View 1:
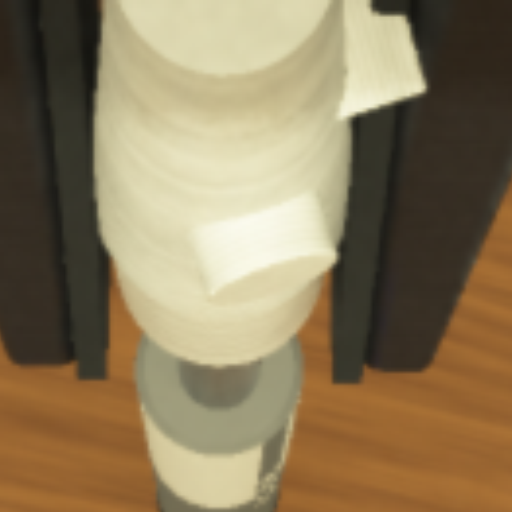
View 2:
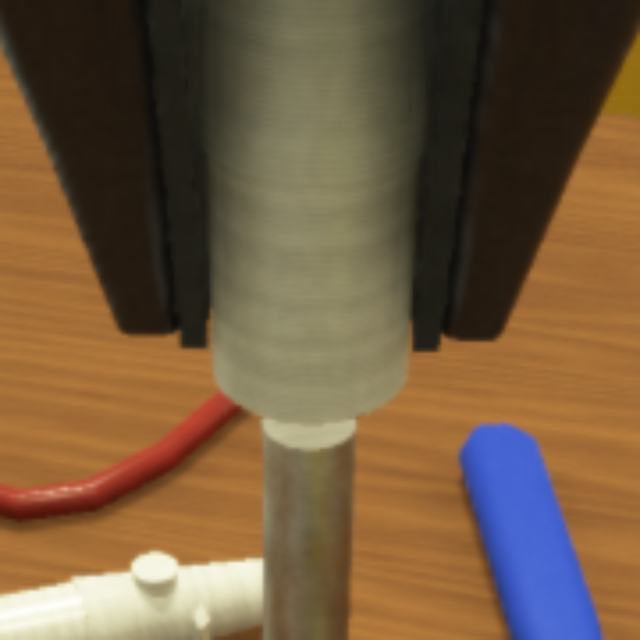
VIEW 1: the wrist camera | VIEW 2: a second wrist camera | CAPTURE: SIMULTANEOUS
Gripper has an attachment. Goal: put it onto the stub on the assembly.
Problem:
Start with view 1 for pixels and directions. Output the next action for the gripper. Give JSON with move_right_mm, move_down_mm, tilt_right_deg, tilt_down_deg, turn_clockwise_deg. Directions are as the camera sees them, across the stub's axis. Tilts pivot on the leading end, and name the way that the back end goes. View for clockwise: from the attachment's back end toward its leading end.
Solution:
{"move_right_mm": 0.0, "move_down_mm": 0.0, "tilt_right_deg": 0, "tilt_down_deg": 0, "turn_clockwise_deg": 0}
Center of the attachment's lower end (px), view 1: [220, 258]
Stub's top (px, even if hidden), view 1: [220, 274]
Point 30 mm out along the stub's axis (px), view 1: [223, 67]
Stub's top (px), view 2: [309, 422]
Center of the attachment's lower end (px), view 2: [310, 371]
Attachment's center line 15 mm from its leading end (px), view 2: [314, 84]
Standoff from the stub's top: 3.0 mm
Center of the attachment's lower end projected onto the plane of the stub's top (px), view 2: [309, 422]
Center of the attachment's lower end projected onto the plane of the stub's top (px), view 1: [220, 274]
